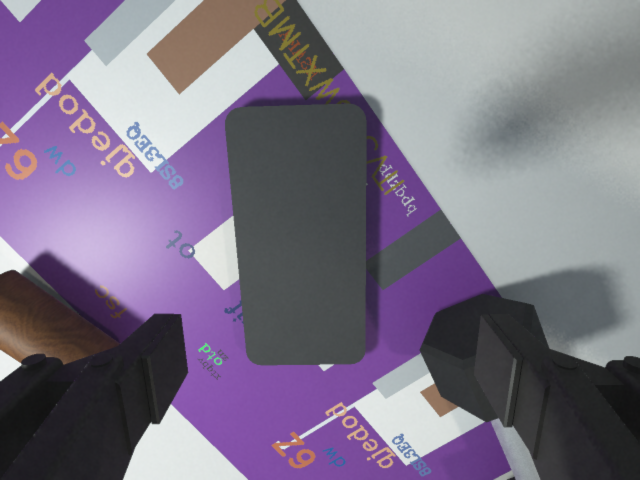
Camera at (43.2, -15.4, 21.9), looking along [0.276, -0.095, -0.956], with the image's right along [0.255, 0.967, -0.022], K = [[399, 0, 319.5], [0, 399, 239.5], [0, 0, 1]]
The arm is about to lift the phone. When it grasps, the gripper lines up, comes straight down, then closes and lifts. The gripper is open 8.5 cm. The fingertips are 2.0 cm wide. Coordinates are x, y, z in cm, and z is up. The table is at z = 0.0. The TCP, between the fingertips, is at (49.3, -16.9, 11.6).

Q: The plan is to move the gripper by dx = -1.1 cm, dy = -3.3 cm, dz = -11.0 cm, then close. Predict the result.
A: A finger hits the phone on the way in.

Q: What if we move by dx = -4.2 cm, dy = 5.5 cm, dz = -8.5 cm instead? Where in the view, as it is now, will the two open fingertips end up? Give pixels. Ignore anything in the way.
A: (330, 139) and (518, 137)

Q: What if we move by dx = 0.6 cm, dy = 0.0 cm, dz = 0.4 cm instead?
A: (188, 369) and (484, 371)

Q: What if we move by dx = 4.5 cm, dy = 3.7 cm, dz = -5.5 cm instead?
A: (338, 345) and (530, 346)

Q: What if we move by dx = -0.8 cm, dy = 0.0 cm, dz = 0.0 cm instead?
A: (175, 319) and (472, 320)
